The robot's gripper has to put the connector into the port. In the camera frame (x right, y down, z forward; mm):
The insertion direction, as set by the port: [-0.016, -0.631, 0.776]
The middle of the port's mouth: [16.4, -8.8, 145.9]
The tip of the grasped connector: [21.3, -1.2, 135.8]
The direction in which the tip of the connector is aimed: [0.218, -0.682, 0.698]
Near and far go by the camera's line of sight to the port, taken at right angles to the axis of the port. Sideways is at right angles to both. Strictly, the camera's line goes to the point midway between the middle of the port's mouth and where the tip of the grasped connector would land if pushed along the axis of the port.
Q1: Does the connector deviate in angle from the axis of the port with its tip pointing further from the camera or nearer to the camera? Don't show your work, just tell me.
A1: Nearer
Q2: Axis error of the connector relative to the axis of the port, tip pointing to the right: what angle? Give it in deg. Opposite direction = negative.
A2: 14
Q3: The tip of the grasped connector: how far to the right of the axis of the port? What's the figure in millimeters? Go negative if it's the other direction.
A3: 5
